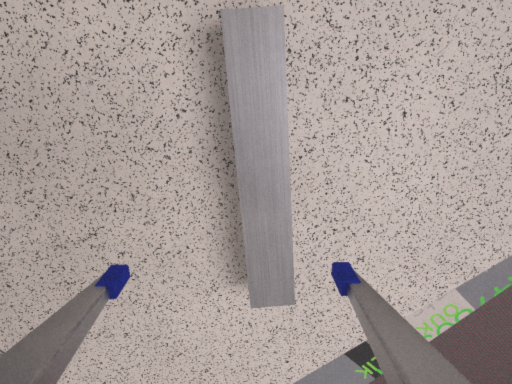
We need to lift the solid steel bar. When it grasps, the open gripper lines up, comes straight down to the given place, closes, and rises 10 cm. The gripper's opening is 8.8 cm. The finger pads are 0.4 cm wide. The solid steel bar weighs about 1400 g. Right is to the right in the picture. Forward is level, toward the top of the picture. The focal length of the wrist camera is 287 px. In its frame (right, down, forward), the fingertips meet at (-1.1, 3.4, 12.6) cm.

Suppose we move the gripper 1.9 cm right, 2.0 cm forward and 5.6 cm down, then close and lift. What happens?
The fingers miss it, and close on air.
